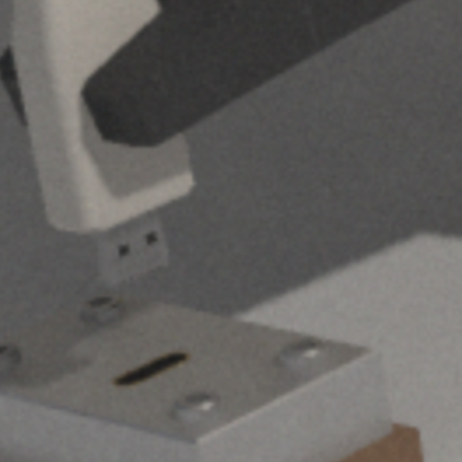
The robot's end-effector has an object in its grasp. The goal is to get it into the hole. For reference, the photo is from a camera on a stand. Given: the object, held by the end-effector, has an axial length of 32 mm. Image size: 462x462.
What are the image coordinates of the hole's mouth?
(151, 369)
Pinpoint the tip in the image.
(135, 273)
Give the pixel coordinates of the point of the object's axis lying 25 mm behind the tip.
(87, 35)
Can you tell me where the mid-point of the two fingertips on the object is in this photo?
(65, 111)
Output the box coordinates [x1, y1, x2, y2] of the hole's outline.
[115, 353, 187, 385]
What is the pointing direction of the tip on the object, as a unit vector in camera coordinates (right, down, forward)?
[0.18, 0.93, 0.32]
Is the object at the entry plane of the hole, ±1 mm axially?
No
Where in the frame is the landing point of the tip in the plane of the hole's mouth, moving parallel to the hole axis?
(155, 384)
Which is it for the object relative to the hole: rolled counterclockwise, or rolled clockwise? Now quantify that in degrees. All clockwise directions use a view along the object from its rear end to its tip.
Clockwise, 1°
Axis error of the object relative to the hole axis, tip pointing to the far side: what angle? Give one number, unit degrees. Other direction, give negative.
-2
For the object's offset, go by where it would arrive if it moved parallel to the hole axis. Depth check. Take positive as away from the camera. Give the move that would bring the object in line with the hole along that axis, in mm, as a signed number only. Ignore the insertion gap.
+4.5
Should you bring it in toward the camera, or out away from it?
Out away from it
